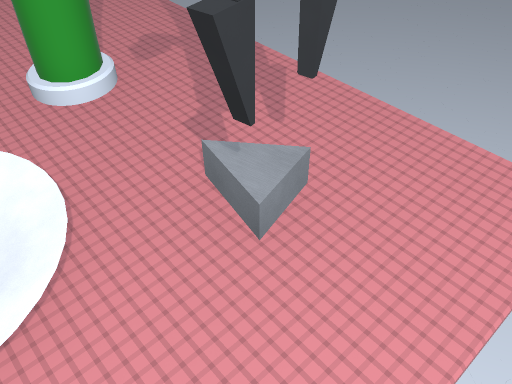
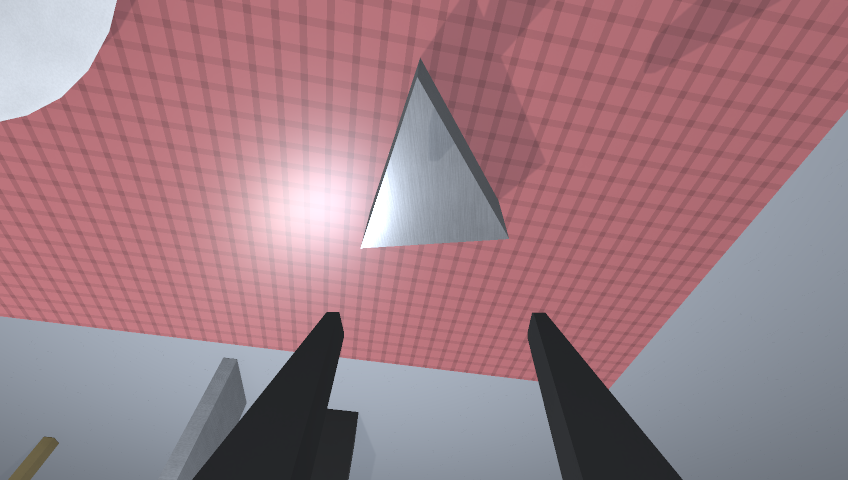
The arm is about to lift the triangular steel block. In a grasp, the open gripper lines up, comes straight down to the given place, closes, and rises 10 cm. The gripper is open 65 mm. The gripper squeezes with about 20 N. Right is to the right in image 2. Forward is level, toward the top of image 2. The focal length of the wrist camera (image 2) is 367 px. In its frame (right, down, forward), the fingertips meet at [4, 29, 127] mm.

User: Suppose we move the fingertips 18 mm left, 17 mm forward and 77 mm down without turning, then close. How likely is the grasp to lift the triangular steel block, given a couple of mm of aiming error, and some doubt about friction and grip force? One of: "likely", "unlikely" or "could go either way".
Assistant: unlikely
